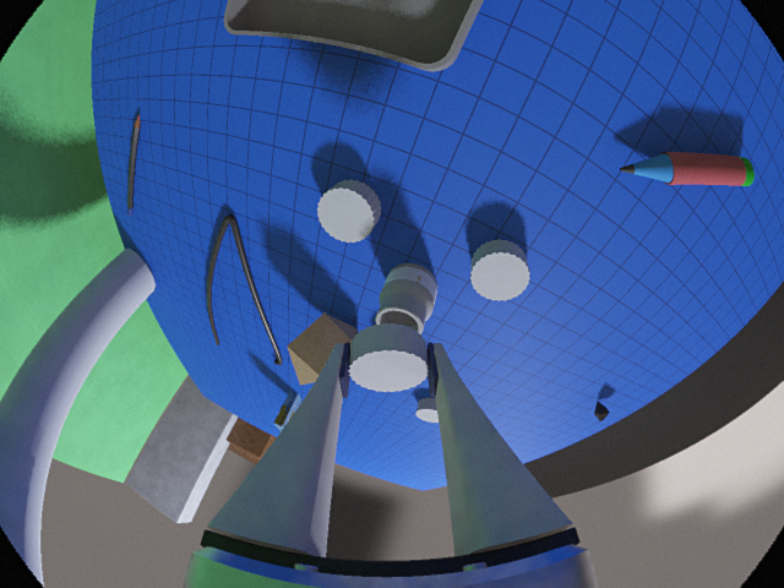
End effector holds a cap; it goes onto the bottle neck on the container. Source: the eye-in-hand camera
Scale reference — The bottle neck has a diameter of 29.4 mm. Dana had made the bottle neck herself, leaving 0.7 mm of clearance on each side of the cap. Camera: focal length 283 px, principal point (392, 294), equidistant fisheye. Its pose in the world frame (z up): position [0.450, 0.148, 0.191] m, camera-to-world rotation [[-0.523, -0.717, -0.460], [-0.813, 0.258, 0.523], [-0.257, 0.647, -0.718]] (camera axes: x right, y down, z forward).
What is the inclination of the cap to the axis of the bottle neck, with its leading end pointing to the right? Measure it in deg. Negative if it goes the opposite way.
-16
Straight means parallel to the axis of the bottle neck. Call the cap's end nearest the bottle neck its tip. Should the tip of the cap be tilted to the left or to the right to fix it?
The tip should be tilted to the right.
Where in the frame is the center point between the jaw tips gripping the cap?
(388, 353)
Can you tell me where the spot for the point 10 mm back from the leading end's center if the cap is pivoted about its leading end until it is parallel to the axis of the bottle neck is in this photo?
(382, 364)
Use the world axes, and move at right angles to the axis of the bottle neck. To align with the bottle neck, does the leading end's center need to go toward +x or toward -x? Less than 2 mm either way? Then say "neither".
-x
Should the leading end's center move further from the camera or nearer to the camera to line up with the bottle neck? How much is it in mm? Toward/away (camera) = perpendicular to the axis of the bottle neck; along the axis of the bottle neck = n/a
19.1 mm further
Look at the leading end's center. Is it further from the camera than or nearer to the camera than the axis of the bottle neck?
Nearer
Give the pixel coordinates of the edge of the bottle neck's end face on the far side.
(394, 338)
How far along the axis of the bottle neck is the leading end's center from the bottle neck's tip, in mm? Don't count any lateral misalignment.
31.5 mm
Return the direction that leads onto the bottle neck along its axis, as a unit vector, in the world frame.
[0.00, 0.00, -1.00]
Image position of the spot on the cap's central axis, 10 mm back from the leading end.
(388, 365)
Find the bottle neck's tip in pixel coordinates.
(398, 325)
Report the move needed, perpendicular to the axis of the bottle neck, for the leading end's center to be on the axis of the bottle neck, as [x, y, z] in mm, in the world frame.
[-14.6, 12.4, 0.0]
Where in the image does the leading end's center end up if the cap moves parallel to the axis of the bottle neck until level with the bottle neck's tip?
(403, 303)
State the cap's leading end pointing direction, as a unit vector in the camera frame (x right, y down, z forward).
[-0.02, -0.68, 0.74]
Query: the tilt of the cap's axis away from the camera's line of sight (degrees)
53
